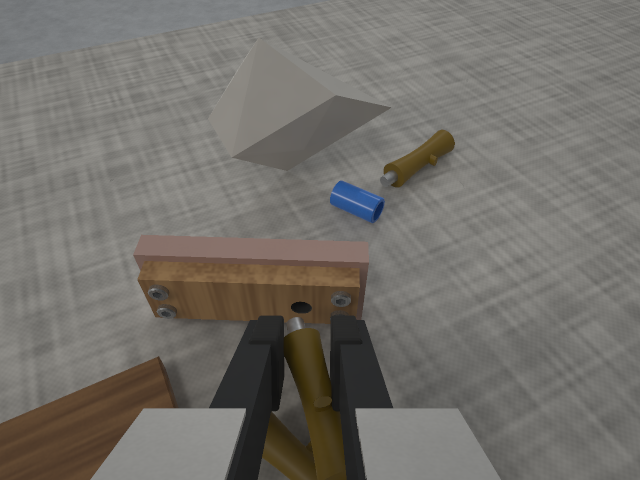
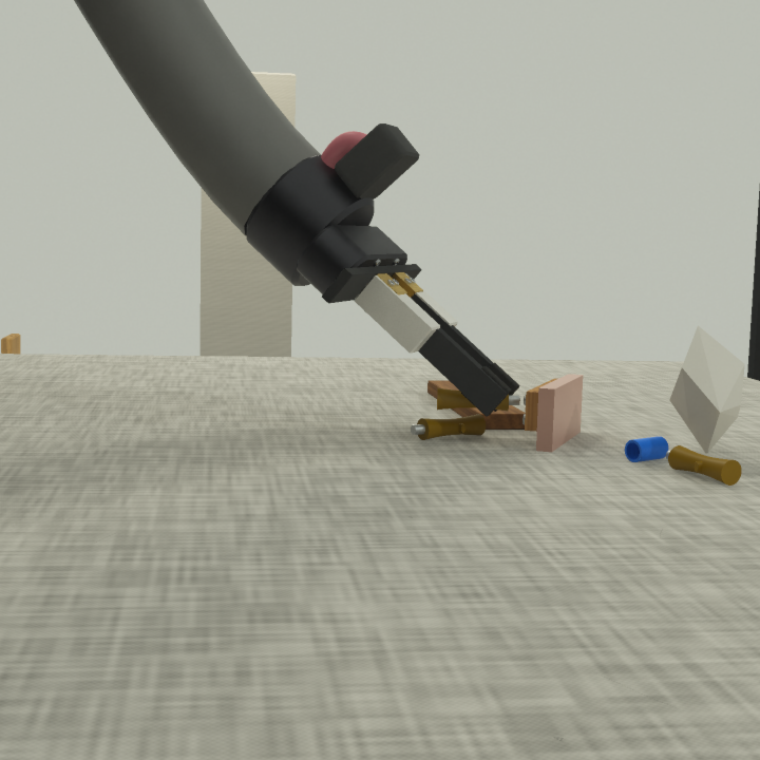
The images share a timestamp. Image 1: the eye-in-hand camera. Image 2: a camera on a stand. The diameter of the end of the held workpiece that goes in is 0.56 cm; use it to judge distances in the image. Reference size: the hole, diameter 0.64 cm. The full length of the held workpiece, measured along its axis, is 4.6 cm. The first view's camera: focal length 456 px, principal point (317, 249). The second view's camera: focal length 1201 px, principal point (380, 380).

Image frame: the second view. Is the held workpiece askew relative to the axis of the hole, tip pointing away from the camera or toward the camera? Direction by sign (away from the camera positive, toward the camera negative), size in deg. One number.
19
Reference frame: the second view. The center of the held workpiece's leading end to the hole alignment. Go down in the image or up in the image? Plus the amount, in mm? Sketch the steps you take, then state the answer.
Tip at (519, 400), hole at (533, 409)
Gap along the axis ≈ 8.2 mm
Pushed straight in, it lands at (534, 401)
Its miss has a component of 8.0 px up in the image
Scale that way ≈ 1.8 px/mm
Offset = 8.0 / 1.8 = 4.4 mm
Answer: Down, 4.4 mm
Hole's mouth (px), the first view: (301, 307)
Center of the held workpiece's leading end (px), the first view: (294, 322)
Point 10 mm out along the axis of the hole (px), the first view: (299, 334)
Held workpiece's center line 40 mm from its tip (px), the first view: (335, 453)
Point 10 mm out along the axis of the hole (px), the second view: (515, 408)
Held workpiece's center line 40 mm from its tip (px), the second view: (447, 399)
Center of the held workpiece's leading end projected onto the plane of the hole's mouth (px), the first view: (296, 299)
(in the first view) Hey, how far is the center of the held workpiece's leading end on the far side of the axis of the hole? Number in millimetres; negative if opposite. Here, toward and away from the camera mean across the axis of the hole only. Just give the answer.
-4.2
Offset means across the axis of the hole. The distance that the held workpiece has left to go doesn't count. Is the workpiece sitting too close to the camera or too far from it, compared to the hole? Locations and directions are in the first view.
Too close
